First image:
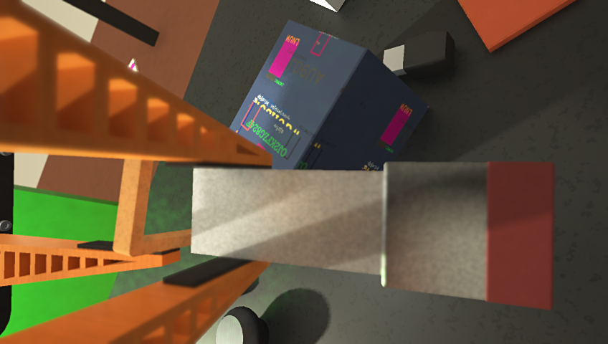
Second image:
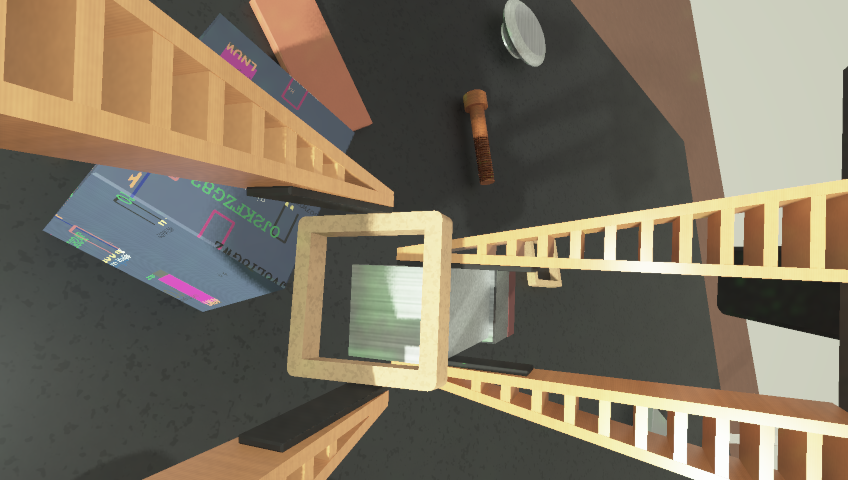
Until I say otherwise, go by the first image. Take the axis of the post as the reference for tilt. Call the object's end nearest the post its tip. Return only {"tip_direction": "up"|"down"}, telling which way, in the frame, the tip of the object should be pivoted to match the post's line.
{"tip_direction": "up"}
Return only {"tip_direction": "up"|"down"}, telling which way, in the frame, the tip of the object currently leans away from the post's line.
{"tip_direction": "down"}
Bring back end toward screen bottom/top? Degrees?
Toward screen bottom, 5°
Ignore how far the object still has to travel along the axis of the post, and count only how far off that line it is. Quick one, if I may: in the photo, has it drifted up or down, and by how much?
Up, 4.4 mm
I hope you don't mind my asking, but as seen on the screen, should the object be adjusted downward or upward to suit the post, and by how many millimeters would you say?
Downward, 4.4 mm
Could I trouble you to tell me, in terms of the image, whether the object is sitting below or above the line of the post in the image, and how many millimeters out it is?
Above, 4.4 mm
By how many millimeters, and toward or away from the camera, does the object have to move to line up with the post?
1.7 mm away from the camera.
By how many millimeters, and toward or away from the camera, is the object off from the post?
1.7 mm toward the camera.
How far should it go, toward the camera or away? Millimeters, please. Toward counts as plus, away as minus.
-1.7 mm
